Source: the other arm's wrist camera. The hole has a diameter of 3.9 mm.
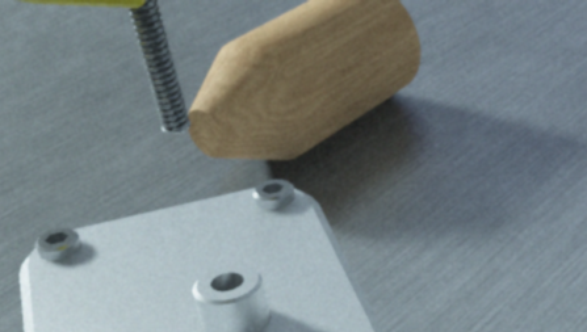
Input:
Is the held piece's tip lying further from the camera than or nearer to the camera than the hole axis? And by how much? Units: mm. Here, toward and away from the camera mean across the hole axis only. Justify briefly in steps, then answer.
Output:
Tip at (176, 127), hole at (227, 281)
Gap along the axis ≈ 20.9 mm
Pushed straight in, it lands at (217, 292)
Its miss has a component of 8.3 px nearer to the camera
Scale that way ≈ 4.81 px/mm
Offset = 8.3 / 4.81 = 1.7 mm
Answer: nearer, 1.7 mm
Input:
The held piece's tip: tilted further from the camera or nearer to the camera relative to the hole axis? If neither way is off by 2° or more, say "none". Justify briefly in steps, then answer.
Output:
If it were straight, the held piece would be seen about 65° from end-on
It's seen about 61° from end-on
Its back end leans 65 - 61 = 4° nearer to the camera, so its tip points further from the camera
Answer: further
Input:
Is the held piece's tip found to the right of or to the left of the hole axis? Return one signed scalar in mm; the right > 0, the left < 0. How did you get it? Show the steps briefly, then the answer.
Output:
Tip at (176, 127), hole at (227, 281)
Gap along the axis ≈ 20.9 mm
Pushed straight in, it lands at (217, 292)
Its miss has a component of 11.6 px to the left
Scale that way ≈ 9.01 px/mm
Offset = 11.6 / 9.01 = 1.3 mm
Answer: -1.3
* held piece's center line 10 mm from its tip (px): (151, 38)
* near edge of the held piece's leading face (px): (178, 134)
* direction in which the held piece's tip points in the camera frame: [0.05, 0.76, 0.65]
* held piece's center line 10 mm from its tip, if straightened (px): (153, 35)
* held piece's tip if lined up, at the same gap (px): (187, 117)
